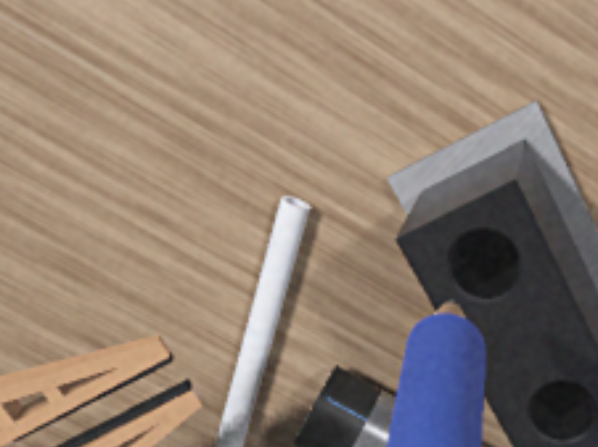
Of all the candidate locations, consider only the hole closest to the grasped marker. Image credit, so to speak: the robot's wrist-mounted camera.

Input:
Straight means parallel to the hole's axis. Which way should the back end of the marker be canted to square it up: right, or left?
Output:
It should be canted left.
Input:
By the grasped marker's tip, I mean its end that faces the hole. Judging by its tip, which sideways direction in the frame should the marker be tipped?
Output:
Right
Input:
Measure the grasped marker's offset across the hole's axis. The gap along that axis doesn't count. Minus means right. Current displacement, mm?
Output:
5 mm
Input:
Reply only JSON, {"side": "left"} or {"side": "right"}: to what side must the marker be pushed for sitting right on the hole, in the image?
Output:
{"side": "right"}
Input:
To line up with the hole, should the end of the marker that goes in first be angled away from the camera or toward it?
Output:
away
